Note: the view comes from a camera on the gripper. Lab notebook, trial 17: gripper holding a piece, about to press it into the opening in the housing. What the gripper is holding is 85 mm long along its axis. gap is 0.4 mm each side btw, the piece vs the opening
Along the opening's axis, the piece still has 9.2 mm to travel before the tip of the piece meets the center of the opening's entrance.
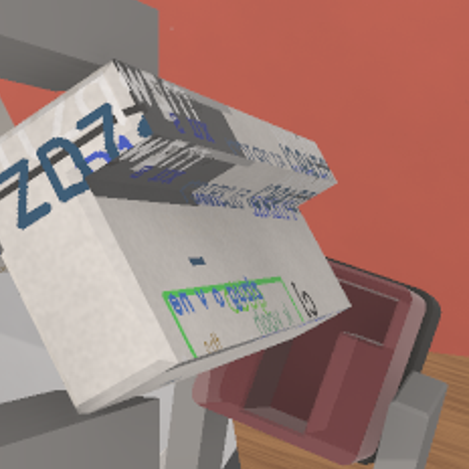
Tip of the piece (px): (287, 251)
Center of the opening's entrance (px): (298, 347)
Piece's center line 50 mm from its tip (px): (188, 255)
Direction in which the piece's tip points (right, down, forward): [0.29, -0.01, 0.96]
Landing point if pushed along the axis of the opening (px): (299, 257)

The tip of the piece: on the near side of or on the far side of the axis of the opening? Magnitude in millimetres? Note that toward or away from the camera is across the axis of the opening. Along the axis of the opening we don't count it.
Far side, 5 mm

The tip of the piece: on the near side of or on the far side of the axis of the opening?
Far side

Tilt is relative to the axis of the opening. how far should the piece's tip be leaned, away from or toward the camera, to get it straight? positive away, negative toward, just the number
-3°

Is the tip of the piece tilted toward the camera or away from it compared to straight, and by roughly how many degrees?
Away from the camera, 3°

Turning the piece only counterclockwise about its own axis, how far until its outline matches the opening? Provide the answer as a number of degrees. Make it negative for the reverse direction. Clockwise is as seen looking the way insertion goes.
-47

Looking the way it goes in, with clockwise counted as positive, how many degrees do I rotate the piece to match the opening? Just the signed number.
+47

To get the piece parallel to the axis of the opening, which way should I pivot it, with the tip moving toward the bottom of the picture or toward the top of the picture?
Down

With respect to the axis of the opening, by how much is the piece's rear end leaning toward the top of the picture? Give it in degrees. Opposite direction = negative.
-8
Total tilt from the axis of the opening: 9°
